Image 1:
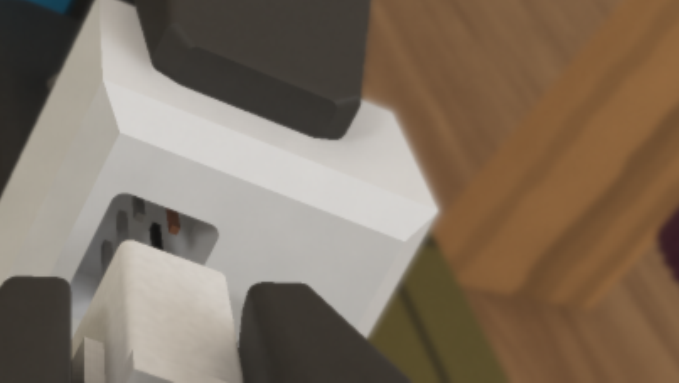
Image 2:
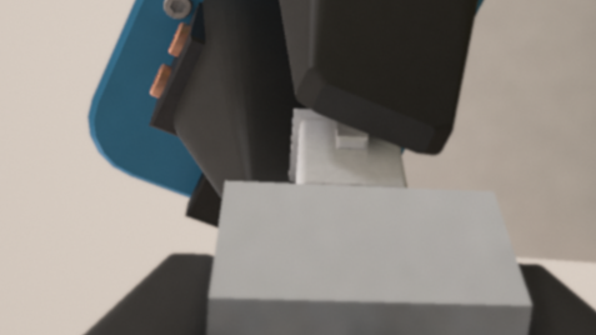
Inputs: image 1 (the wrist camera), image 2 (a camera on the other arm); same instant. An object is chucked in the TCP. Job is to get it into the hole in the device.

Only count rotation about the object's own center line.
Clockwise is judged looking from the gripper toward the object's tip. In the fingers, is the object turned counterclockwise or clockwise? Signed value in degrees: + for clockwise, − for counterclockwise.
20
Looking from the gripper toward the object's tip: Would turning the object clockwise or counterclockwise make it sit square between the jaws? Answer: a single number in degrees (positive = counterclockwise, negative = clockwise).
20
